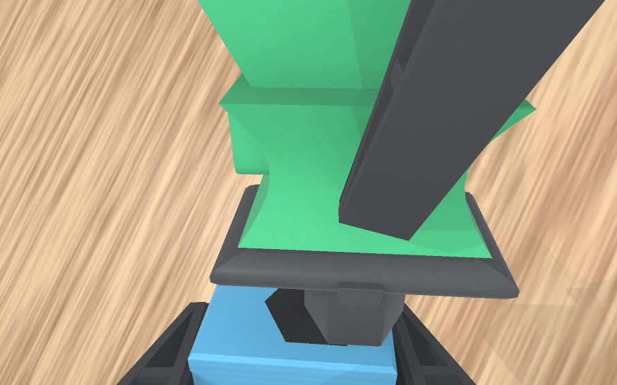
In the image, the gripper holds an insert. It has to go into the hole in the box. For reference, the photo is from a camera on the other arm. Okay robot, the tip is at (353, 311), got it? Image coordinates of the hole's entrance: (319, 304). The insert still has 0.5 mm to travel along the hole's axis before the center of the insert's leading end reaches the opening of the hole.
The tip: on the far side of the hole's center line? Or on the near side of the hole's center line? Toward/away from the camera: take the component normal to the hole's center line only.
Near side
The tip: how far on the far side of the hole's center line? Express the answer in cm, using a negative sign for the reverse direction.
-0.17
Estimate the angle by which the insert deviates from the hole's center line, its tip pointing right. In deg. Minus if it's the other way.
1
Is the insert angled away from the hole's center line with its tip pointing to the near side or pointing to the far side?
Far side
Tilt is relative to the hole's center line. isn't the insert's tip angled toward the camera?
no
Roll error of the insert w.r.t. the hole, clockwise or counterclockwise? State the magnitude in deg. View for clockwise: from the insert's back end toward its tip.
0°
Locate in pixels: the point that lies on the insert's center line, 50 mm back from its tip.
(366, 105)
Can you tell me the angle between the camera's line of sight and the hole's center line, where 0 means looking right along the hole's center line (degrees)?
44°
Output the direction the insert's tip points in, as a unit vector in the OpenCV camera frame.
[0.01, 0.85, 0.53]
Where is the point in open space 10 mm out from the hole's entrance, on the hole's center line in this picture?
(320, 272)
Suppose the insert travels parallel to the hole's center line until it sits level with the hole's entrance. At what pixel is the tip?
(353, 312)
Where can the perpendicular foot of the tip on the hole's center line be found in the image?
(319, 303)
